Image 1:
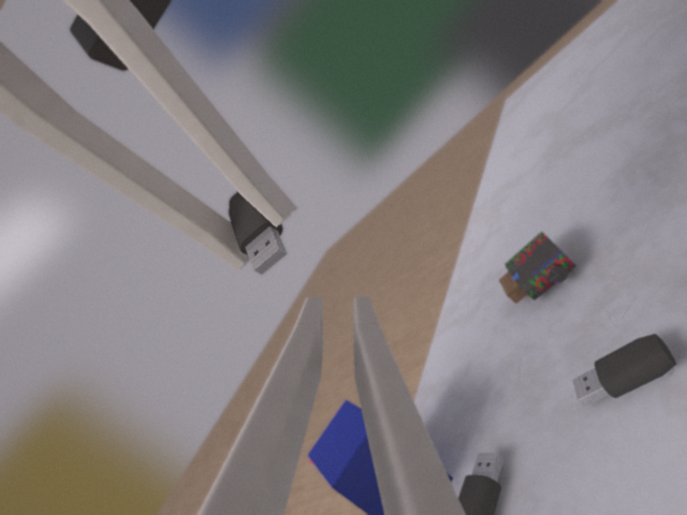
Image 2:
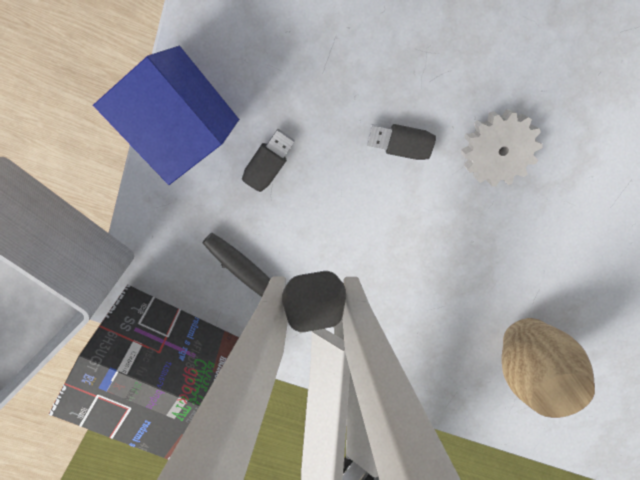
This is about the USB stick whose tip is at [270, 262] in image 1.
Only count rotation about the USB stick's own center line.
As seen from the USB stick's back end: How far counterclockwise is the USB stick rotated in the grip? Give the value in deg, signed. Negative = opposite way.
10

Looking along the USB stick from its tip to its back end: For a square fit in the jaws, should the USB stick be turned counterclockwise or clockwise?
counterclockwise
